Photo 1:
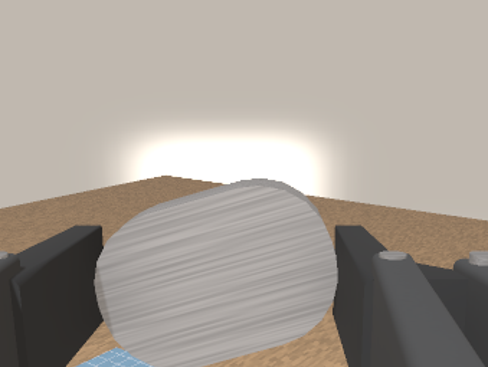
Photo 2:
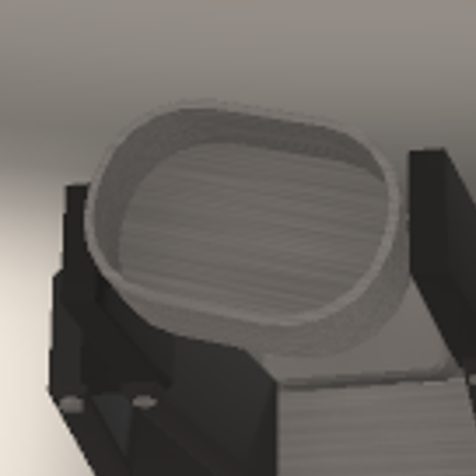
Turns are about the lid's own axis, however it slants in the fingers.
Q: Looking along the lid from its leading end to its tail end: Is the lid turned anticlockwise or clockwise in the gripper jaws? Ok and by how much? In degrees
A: 16° clockwise
